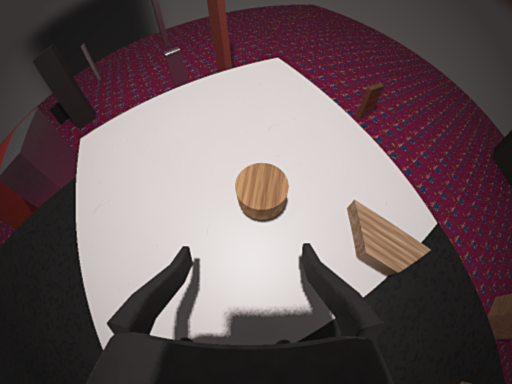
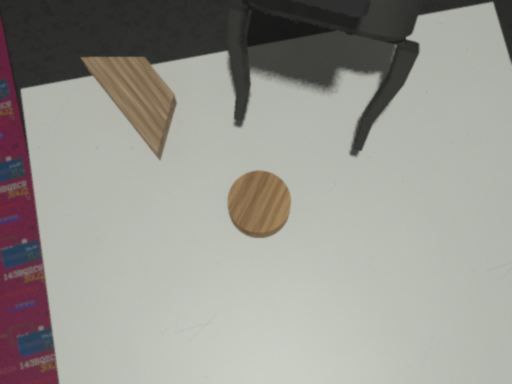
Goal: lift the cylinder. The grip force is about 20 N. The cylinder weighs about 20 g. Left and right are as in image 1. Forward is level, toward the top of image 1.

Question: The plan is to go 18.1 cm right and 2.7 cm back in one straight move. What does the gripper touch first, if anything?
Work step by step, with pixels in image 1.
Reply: Path of the gripper's tip: (245, 255) to (445, 264)
Height above the table: 2.2 cm to 2.2 cm
After 6.0 cm, a finger hits the trapezoidal wooden block at (380, 261).
Answer: The trapezoidal wooden block
